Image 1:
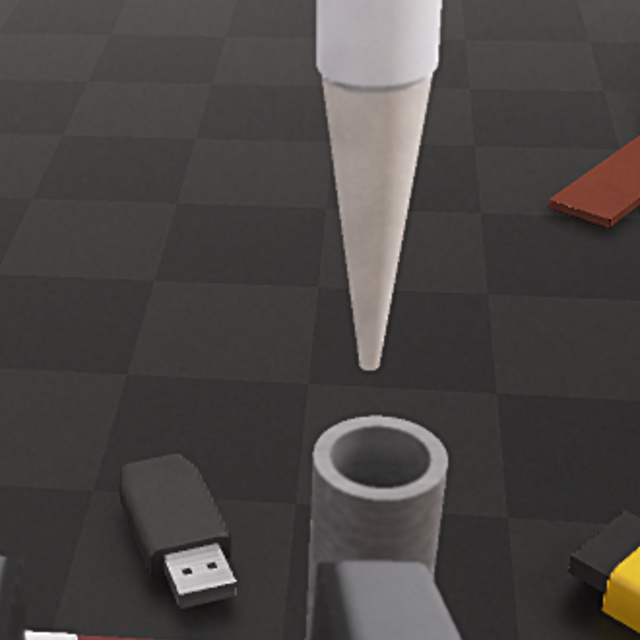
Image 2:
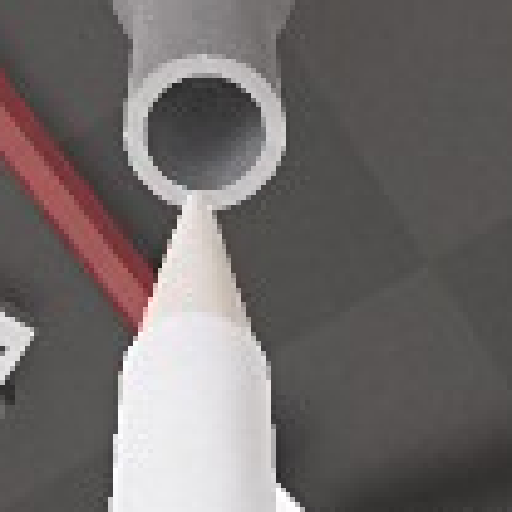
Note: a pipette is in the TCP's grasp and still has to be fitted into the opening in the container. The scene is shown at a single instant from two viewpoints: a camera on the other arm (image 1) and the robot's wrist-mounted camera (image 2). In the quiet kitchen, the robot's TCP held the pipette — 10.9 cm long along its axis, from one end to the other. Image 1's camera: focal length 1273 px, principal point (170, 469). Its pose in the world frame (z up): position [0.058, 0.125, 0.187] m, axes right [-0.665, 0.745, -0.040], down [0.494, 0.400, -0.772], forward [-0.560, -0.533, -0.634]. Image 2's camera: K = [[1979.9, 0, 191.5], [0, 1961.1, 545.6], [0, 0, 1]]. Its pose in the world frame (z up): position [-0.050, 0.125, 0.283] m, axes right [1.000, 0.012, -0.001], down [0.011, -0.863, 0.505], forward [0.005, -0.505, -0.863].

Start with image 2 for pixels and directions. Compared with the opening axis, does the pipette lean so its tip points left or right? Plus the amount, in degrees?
0°

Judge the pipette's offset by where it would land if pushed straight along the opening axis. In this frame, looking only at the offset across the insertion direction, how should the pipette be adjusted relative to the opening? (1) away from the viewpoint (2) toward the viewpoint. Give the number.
2

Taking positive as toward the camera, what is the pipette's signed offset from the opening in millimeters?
-3 mm

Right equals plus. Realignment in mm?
1 mm

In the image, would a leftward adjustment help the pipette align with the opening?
No

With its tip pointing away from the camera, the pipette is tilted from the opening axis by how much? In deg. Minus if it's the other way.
-3

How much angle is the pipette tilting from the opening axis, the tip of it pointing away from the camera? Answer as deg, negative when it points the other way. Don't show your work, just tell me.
-3
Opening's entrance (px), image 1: (380, 456)
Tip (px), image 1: (369, 365)
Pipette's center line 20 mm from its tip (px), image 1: (373, 212)
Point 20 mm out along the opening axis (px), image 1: (391, 320)
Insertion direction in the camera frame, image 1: [0.04, 0.77, 0.63]
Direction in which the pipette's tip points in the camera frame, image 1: [0.07, 0.79, 0.60]
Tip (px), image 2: (197, 202)
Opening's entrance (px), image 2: (204, 133)
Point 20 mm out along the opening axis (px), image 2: (205, 202)
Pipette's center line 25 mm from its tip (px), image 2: (196, 316)
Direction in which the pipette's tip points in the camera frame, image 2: [0.01, -0.55, 0.84]
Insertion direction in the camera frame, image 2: [0.00, -0.51, 0.86]
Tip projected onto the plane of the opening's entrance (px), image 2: (197, 161)
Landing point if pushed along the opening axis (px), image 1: (363, 444)
